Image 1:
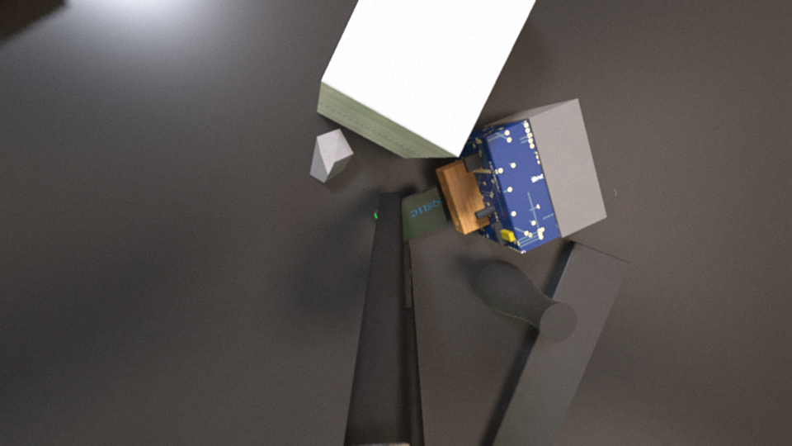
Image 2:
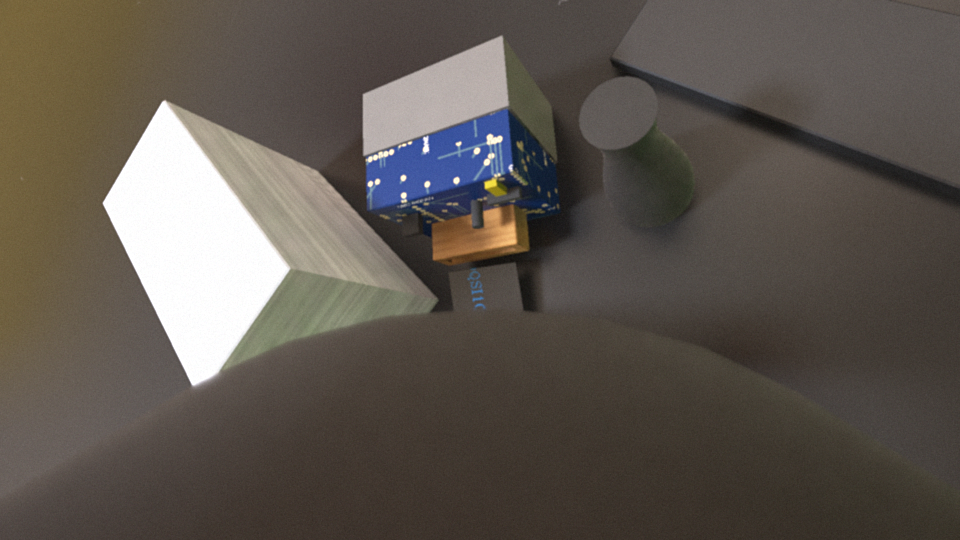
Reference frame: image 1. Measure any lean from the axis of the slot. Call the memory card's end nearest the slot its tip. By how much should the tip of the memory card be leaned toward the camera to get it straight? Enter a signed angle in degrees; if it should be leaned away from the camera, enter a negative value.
-6.5°
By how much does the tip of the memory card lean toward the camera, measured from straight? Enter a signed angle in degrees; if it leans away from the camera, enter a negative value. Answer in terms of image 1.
6.5°
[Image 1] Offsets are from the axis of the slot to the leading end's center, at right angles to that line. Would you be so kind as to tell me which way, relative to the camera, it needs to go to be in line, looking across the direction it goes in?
Toward the camera
